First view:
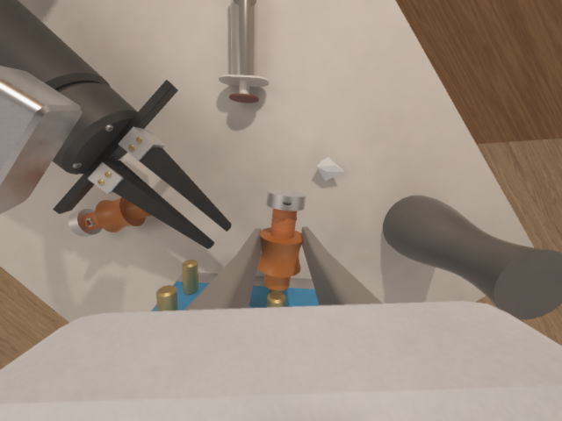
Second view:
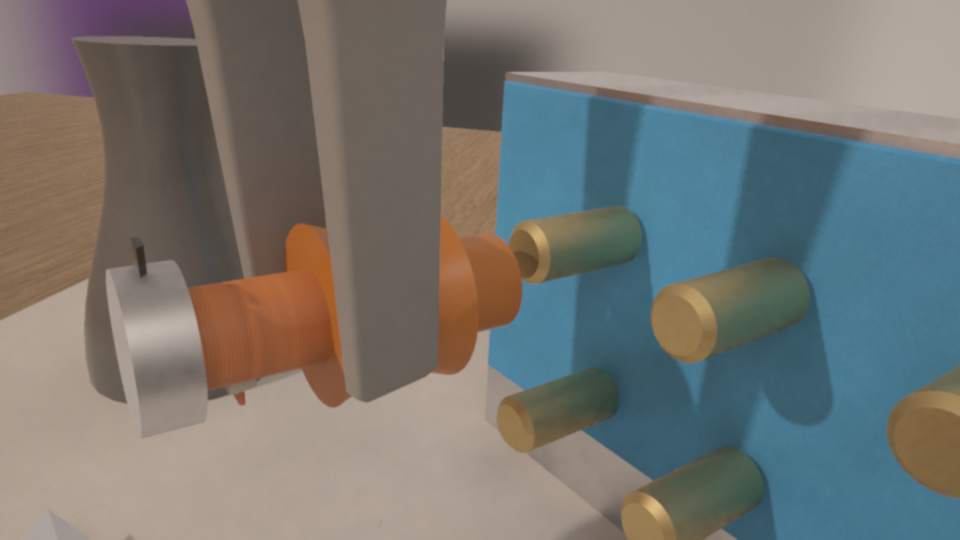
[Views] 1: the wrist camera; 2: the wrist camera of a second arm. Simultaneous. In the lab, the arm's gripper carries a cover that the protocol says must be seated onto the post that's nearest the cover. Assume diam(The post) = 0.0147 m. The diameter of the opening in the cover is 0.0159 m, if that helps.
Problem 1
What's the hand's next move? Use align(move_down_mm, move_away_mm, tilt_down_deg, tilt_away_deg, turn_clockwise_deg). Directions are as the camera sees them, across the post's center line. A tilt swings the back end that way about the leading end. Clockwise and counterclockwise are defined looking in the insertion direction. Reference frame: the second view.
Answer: align(-4.4, -1.8, 1, -2, 0)
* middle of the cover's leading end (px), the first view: (276, 283)
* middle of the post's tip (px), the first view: (276, 295)
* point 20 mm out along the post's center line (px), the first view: (278, 272)
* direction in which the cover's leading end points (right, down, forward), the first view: [-0.10, 0.97, 0.24]
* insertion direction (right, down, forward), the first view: [-0.07, 0.97, 0.24]
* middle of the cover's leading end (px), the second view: (495, 279)
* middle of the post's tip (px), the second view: (523, 253)
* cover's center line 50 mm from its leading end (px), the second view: (272, 324)
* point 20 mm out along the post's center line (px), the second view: (449, 268)
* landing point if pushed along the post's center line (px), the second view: (522, 273)
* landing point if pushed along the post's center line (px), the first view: (276, 291)
